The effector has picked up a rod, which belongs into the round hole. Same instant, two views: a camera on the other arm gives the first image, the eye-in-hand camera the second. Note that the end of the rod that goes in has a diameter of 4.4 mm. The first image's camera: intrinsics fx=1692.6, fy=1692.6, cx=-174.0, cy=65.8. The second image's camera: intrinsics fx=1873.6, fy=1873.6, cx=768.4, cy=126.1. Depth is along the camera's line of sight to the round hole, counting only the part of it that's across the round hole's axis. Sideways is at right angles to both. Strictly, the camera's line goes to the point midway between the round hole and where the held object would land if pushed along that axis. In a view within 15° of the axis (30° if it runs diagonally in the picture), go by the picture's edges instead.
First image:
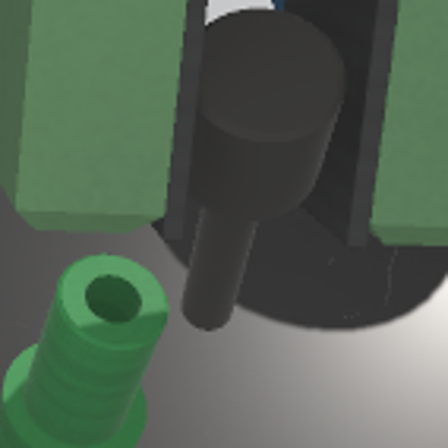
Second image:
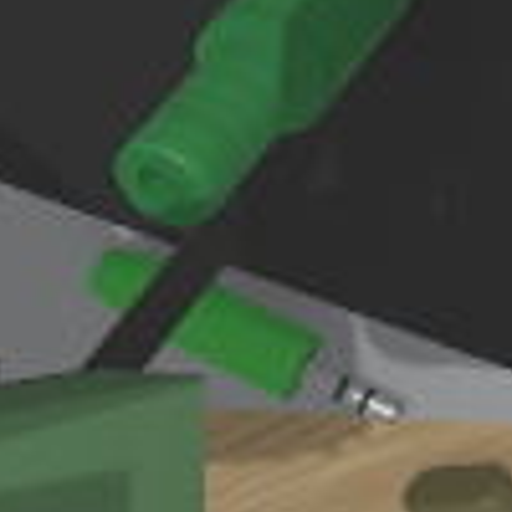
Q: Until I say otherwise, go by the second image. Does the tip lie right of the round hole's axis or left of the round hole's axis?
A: Right
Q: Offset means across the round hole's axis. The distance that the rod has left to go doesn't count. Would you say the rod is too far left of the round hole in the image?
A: No
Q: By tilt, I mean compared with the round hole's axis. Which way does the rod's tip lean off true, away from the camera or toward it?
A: Toward
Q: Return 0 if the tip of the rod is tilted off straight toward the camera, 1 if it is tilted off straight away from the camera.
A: 0
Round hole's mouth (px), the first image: (113, 298)
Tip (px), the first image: (206, 307)
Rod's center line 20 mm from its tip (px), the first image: (233, 200)
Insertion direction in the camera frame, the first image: [-0.08, 0.65, 0.75]
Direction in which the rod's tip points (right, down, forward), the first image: [0.09, 0.53, 0.84]
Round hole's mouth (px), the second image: (161, 189)
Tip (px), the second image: (218, 234)
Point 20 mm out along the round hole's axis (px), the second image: (35, 335)
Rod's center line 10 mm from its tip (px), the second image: (152, 318)
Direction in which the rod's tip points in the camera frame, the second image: [0.41, -0.70, 0.58]
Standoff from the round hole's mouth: 3 mm
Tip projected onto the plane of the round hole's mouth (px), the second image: (236, 212)
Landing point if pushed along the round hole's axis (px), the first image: (197, 327)
